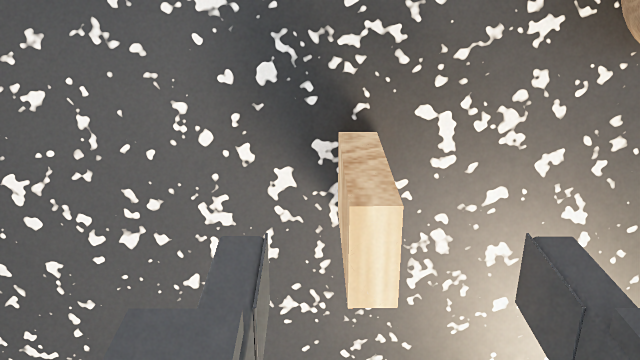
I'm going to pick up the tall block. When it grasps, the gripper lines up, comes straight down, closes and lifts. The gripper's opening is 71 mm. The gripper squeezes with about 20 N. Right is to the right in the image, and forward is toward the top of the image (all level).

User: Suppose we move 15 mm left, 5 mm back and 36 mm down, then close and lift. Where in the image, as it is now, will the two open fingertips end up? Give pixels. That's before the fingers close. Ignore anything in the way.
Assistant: [232, 227] and [439, 227]

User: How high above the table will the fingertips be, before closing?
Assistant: 26 mm

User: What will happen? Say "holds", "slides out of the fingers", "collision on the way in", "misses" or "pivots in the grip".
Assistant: holds
